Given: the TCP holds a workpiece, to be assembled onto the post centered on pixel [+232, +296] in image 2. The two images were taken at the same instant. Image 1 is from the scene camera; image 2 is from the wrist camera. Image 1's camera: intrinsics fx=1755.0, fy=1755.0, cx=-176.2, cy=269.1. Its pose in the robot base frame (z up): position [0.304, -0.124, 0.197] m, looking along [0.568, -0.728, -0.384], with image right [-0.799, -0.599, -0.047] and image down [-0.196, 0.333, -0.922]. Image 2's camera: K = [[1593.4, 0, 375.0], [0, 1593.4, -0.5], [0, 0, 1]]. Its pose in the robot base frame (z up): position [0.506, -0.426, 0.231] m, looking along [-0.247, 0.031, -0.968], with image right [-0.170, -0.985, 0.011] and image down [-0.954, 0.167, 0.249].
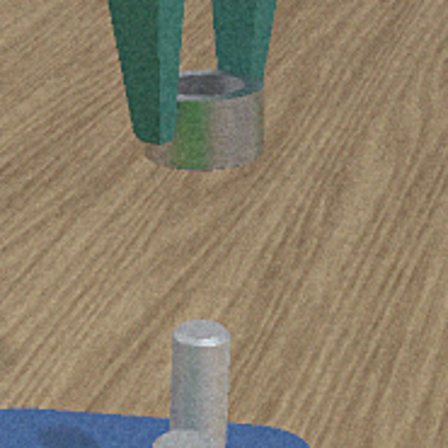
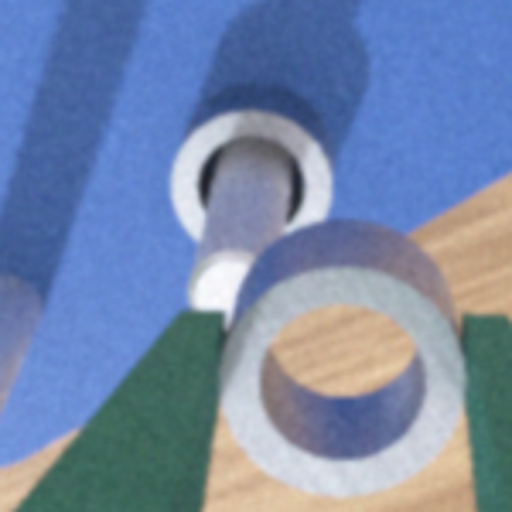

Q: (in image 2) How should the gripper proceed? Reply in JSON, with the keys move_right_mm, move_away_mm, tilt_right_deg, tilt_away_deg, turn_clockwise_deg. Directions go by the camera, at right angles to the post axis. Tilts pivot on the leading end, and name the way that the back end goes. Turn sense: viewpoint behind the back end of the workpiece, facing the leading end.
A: {"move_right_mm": -12.1, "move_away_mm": 11.6, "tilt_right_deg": 0, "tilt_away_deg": 3, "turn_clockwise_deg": 0}
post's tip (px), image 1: (201, 329)
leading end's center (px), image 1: (203, 152)
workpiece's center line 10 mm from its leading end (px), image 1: (203, 101)
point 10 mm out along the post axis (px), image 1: (203, 279)
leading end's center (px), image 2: (343, 324)
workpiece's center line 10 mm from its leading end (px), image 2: (343, 368)
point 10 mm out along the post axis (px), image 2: (225, 334)
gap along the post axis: 28.6 mm
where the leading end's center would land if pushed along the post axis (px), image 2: (345, 213)
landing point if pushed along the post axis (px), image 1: (198, 293)
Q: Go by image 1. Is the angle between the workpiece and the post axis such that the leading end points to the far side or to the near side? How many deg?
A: near side, 2°
